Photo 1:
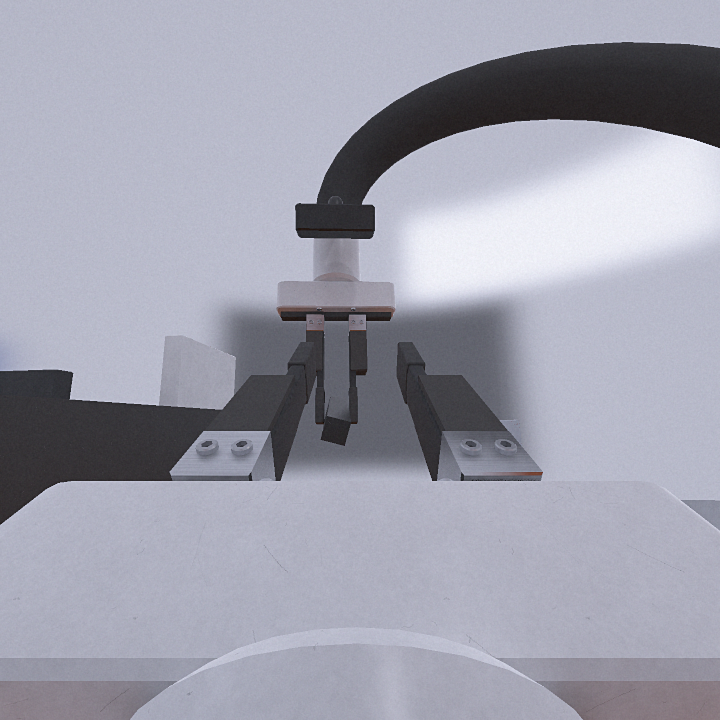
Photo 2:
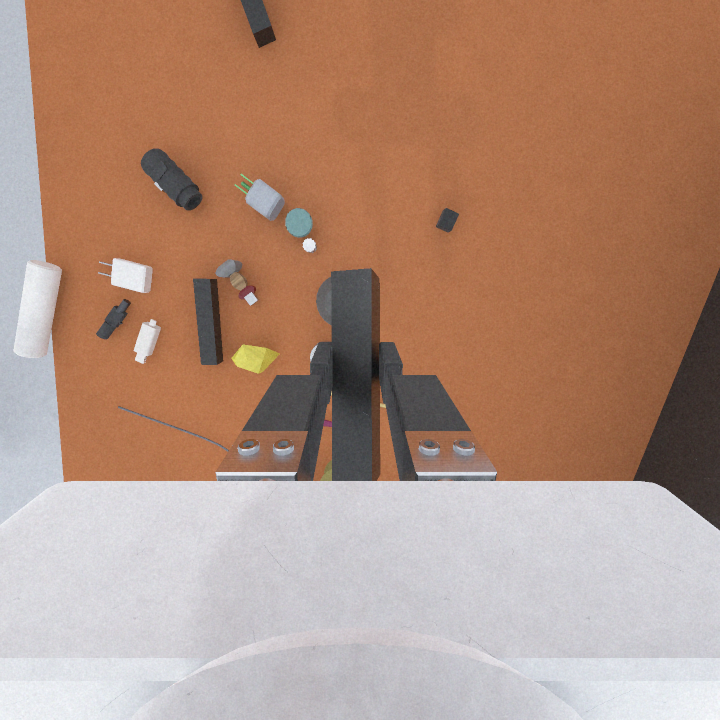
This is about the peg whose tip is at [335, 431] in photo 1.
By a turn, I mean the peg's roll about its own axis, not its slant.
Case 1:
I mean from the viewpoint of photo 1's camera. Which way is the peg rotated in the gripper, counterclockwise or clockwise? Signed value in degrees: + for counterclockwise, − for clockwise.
-16
